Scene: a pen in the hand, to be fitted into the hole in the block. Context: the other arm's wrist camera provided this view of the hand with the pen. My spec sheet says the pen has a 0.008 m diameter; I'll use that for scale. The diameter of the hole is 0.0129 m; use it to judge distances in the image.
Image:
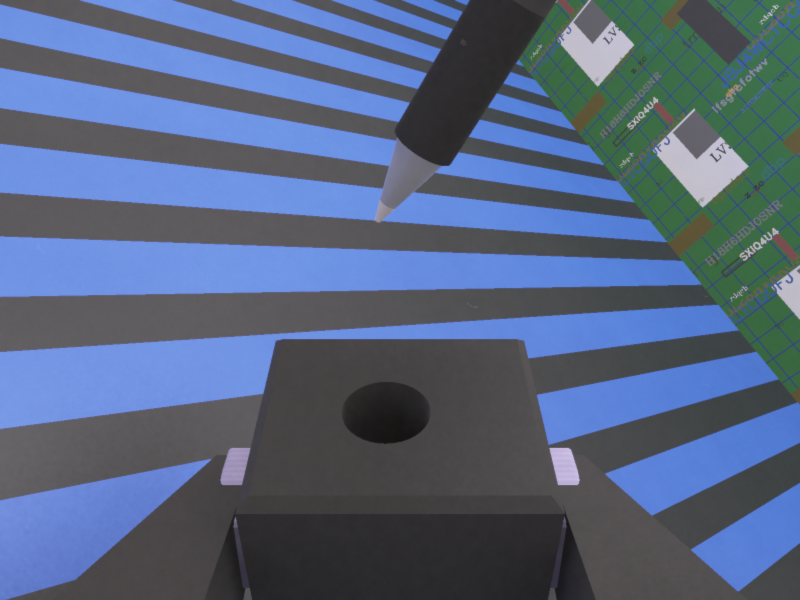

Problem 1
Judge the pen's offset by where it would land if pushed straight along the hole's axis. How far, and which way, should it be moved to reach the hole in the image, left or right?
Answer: 0.7 mm right
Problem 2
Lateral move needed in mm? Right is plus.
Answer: 0.7 mm
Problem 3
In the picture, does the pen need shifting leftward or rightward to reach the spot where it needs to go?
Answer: It needs shifting rightward.
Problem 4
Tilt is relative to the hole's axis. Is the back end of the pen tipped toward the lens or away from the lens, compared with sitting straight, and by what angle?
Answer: Toward the lens, 1.7°
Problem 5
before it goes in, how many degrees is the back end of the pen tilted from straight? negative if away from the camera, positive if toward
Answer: +1.7°
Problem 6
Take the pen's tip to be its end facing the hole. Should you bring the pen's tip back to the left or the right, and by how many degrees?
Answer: The right, 29.2°
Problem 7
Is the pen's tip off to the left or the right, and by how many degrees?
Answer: The left, 29.2°
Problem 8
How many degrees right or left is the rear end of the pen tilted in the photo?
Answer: 29.2° right.
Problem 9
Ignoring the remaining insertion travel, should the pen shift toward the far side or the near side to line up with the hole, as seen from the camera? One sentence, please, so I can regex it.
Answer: It should shift toward the near side.
